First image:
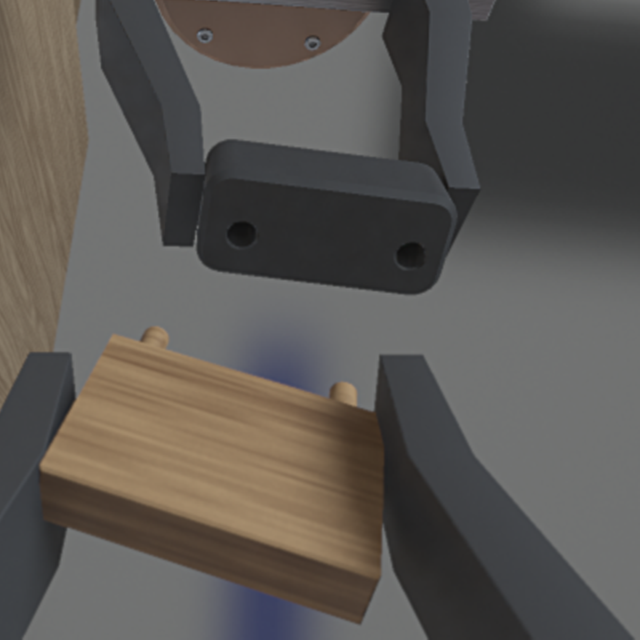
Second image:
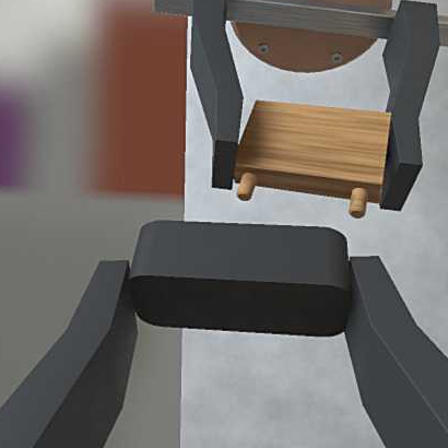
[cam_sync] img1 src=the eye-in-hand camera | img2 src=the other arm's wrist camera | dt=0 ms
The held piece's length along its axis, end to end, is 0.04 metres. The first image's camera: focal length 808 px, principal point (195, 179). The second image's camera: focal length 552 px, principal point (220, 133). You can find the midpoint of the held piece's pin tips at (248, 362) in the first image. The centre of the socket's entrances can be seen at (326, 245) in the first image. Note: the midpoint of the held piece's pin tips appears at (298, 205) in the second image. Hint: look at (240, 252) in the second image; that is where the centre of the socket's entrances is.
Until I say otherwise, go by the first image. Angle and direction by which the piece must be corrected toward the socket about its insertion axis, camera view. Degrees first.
3° counterclockwise
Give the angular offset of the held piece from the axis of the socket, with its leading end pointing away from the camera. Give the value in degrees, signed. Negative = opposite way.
4
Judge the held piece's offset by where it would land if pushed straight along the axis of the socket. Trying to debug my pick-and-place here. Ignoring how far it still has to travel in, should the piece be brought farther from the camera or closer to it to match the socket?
Closer
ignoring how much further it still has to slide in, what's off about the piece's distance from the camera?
it's too far
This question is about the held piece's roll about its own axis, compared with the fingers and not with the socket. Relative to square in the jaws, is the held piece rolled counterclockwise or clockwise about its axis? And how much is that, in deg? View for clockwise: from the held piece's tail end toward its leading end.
12° clockwise
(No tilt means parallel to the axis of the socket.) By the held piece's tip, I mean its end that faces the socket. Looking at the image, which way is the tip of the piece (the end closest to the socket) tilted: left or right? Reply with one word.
right
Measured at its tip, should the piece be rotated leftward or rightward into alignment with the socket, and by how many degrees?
Leftward, 11°
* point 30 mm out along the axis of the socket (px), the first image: (348, 338)
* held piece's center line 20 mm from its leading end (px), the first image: (227, 441)
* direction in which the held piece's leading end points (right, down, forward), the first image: [0.22, -0.39, 0.89]
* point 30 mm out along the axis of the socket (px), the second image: (248, 164)
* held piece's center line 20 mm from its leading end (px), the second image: (310, 157)
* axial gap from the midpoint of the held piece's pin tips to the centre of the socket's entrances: 25 mm
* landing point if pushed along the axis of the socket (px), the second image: (297, 280)
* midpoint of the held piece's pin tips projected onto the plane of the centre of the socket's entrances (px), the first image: (245, 285)
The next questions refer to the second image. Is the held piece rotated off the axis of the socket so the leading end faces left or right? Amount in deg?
11° left
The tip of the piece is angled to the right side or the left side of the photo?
It is angled to the left side.
